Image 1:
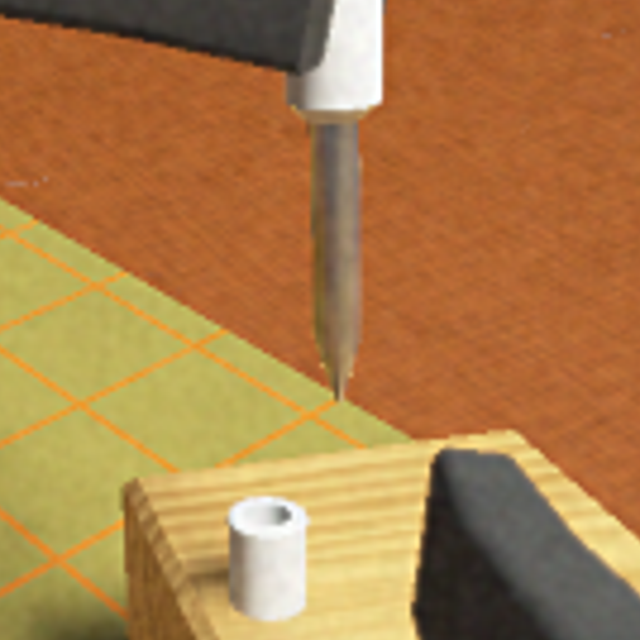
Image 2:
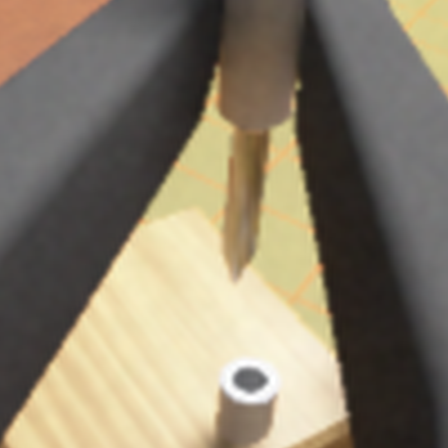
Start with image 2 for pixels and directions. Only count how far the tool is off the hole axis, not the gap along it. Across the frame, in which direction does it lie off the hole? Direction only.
left

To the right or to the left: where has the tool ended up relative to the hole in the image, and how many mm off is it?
To the left, 4 mm

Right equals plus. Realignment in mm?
4 mm

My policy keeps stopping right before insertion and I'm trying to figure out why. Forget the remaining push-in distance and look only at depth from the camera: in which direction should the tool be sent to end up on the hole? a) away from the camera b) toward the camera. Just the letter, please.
b

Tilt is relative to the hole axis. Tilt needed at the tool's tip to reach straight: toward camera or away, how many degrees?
Toward, 2.0°

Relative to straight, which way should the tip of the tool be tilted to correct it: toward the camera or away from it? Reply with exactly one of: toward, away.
toward
